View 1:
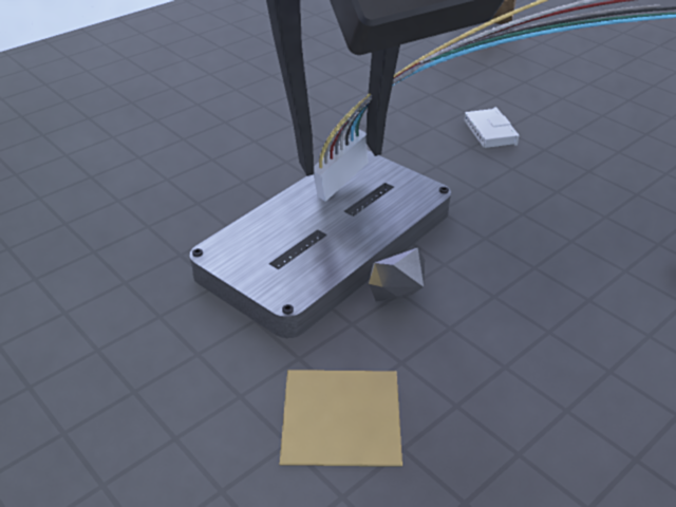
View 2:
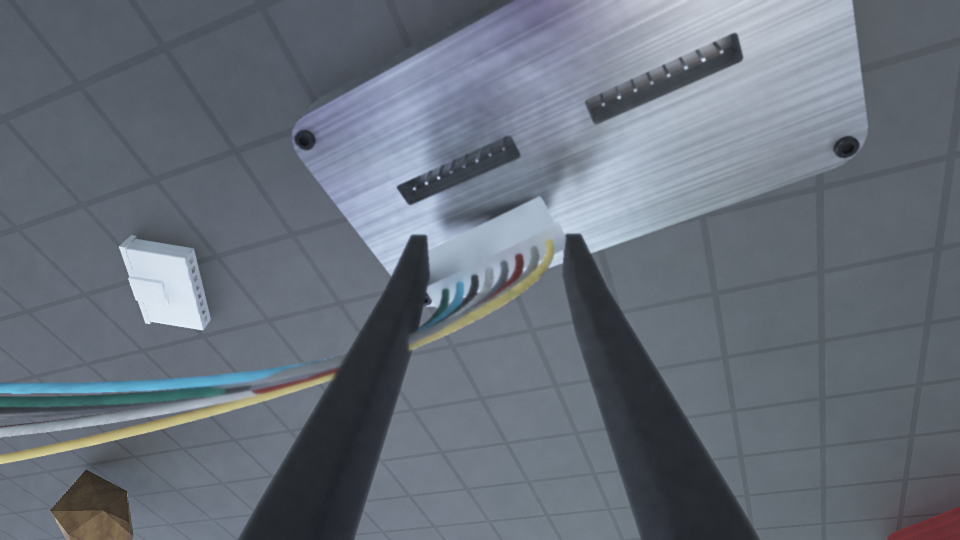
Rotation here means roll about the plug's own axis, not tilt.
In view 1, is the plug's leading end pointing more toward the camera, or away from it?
Away
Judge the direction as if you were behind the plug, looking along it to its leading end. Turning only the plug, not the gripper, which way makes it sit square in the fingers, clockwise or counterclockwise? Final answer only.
Clockwise
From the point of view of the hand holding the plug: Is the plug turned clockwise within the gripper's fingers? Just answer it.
No
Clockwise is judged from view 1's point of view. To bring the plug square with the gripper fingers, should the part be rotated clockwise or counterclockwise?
Clockwise
